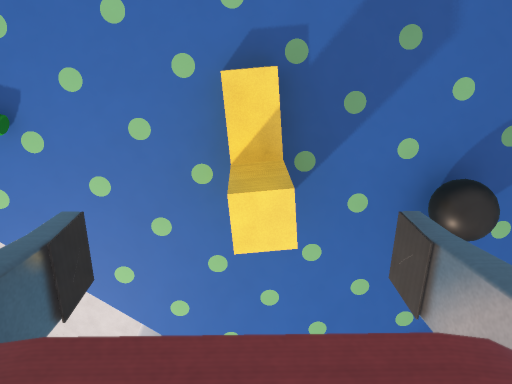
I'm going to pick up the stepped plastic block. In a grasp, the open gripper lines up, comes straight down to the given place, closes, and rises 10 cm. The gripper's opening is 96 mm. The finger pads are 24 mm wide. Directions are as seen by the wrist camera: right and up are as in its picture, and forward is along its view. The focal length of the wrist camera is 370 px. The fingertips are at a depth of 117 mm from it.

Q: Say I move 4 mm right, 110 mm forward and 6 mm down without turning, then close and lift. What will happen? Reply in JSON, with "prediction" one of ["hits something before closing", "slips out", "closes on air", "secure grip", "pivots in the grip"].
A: {"prediction": "secure grip"}

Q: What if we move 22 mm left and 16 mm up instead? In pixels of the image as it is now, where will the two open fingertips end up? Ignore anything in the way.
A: (18, 195) and (324, 195)

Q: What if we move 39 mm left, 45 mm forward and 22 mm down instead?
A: (46, 282) and (268, 280)
